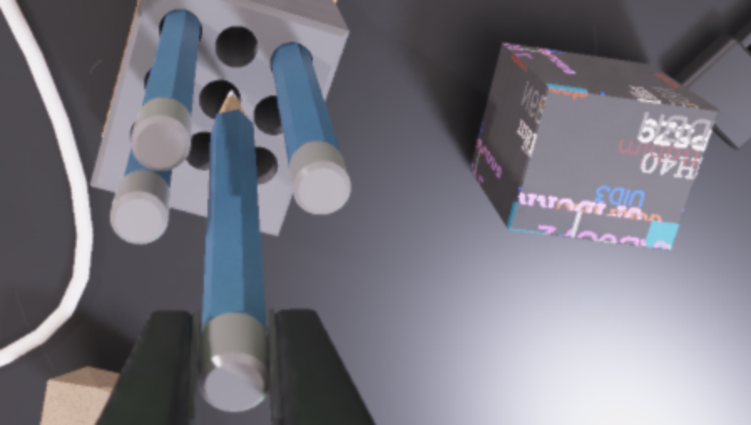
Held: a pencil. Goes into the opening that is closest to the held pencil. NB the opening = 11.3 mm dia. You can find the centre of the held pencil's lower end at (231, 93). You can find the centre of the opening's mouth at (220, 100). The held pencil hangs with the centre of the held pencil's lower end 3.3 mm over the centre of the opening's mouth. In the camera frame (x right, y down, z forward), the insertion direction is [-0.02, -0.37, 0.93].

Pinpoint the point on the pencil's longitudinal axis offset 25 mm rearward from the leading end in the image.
(232, 129)

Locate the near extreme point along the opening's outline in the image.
(219, 79)

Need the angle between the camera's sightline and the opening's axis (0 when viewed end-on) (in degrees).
17.5 degrees

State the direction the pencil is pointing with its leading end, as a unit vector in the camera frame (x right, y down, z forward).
[-0.02, -0.42, 0.91]

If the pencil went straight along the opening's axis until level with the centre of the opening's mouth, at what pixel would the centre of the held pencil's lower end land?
(231, 89)

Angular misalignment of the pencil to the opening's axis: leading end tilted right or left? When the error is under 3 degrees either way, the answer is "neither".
neither

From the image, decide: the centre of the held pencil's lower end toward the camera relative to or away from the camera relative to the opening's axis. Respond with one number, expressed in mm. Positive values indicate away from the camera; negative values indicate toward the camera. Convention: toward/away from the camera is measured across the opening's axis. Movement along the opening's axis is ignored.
-2.9

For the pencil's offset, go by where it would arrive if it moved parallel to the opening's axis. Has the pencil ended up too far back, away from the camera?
No

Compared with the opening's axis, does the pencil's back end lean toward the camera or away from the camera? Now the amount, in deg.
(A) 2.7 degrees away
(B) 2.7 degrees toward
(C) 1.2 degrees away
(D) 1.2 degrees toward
A

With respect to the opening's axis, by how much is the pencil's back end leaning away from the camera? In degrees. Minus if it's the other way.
2.7
